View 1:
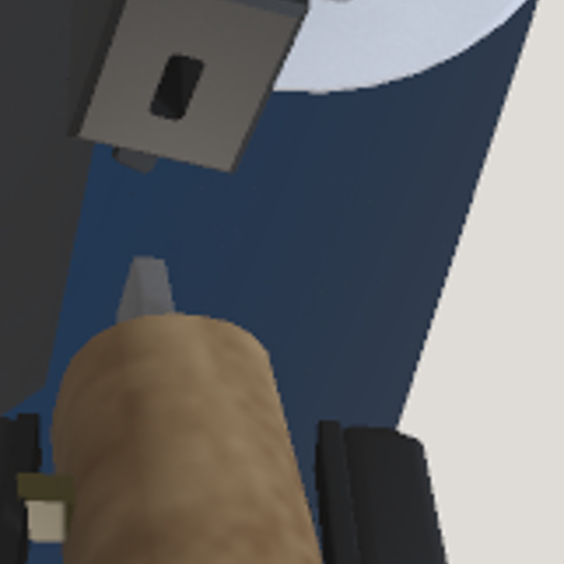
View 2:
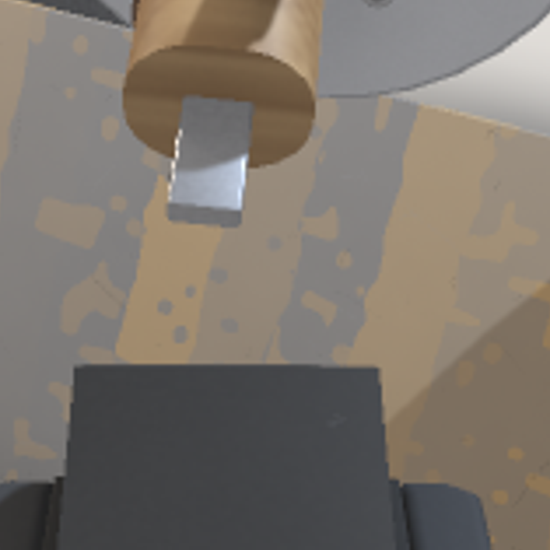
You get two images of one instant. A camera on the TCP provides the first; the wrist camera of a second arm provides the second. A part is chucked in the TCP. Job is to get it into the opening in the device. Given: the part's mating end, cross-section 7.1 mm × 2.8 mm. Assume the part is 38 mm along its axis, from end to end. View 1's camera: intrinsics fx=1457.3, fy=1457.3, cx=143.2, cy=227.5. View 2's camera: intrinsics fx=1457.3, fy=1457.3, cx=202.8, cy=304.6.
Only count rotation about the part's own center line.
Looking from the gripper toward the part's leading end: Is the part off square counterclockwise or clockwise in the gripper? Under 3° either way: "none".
clockwise
